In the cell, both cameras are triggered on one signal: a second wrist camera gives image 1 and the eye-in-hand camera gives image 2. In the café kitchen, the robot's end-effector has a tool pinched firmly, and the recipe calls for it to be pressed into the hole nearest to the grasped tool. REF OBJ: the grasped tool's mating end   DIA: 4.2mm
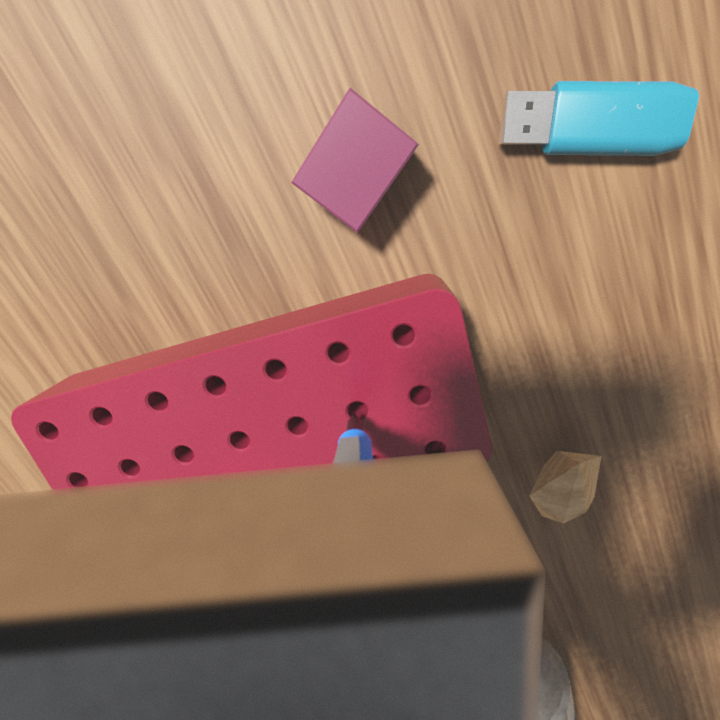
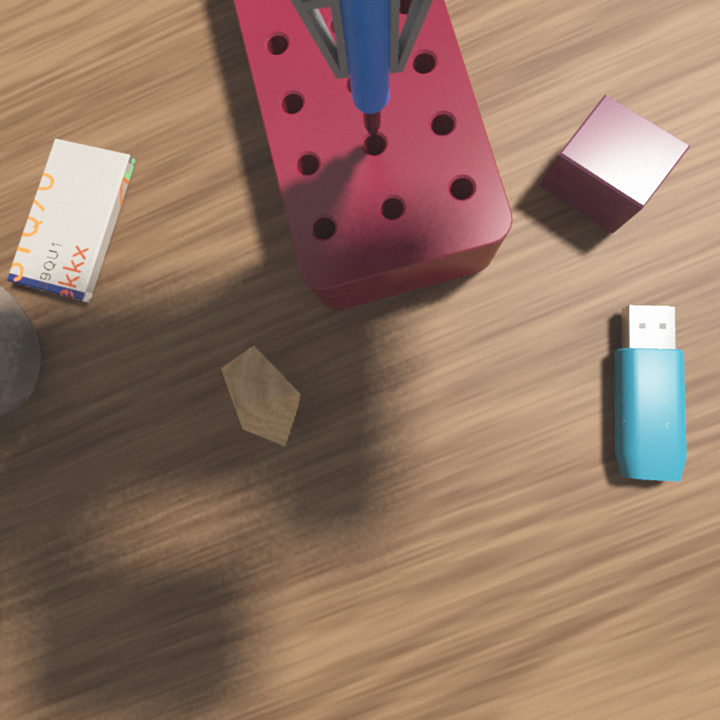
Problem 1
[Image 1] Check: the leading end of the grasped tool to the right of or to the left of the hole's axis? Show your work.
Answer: Tip at (354, 414), hole at (357, 411)
Gap along the axis ≈ 1.2 mm
Pushed straight in, it lands at (354, 412)
Its miss has a component of 3.3 px to the left
Scale that way ≈ 3.54 px/mm
Offset = 3.3 / 3.54 = 0.9 mm
=> Left
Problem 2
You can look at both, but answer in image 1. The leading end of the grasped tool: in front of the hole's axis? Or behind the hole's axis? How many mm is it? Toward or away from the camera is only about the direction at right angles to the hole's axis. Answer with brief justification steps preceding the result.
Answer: Image 1: tip at (354, 414), hole at (357, 411)
Image 2: tip at (373, 137), hole at (374, 143)
Let g be the gap along the axis, d the offset away from image 1's camera, and s the offset to the right in image 1
s ≈ -0.9 mm
In image 1 it looks 0.8 mm out along the axis: 0.46 g + 0.89 d + 0.01 s = 0.8
In image 2 it looks -0.1 mm across the axis (right is positive): -0.97 d - 0.23 s = -0.1
Solving: g = 1.1 mm, d = 0.3 mm
=> Behind, 0.3 mm
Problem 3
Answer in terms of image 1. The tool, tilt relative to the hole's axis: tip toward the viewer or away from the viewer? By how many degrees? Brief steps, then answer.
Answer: Tip at (354, 414)
10 mm back along its center line: (354, 431)
If it were straight, that would be at (352, 432)
The difference has a component of 1.4 px toward the viewer
At about 3.4 px/mm, that's 1.4 / 3.4 = 0.4 mm
Its tail end leans asin(0.4 / 10) = 2° that way, so its tip points away from the viewer
=> Away, 2°
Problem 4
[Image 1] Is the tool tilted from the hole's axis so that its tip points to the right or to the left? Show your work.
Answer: Tip at (354, 414)
10 mm back along its center line: (354, 431)
If it were straight, that would be at (352, 432)
The difference has a component of 2.3 px to the right
At about 3.87 px/mm, that's 2.3 / 3.87 = 0.6 mm
Its tail end leans asin(0.6 / 10) = 3° that way, so its tip points to the left
=> Left
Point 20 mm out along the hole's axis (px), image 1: (353, 450)
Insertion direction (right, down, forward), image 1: [0.04, -0.35, 0.94]
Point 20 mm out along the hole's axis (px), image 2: (368, 88)
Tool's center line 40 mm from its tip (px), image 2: (365, 7)
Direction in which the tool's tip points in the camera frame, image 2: [0.06, 0.05, 1.00]
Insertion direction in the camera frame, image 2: [0.10, 0.11, 0.99]
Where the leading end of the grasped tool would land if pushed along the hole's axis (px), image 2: (373, 140)
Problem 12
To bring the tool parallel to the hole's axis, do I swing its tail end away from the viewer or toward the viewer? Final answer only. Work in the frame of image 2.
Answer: Away
